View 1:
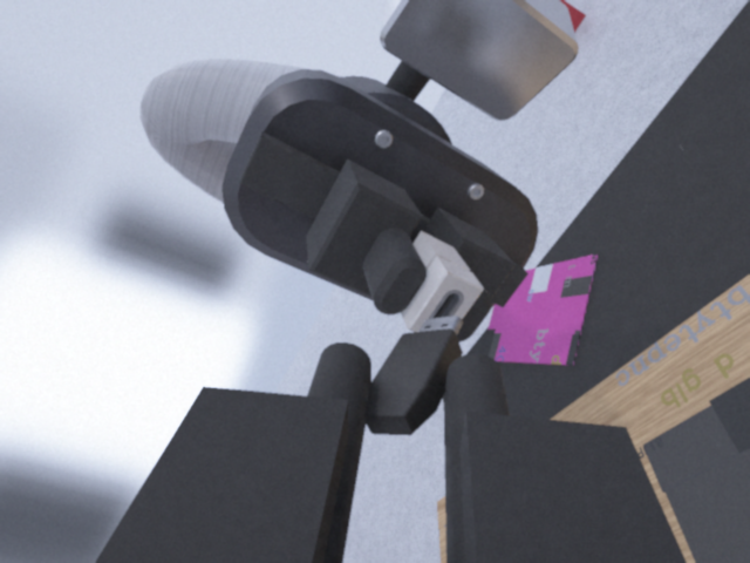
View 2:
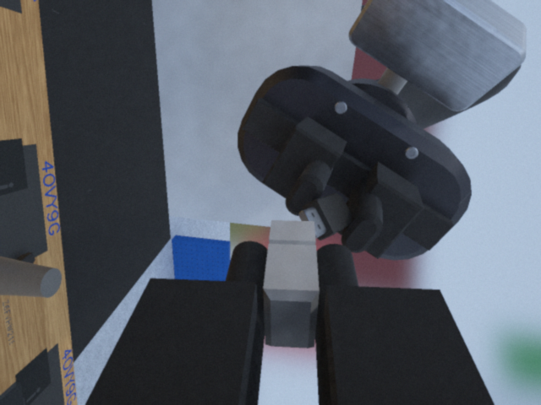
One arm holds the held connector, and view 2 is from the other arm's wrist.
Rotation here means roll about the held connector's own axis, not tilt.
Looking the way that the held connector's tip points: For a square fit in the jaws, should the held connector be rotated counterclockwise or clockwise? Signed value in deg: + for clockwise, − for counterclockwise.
+25

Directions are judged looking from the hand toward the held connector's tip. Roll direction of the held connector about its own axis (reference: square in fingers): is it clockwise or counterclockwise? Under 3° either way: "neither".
counterclockwise

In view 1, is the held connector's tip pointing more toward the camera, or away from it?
away

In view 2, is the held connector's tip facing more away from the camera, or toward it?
toward
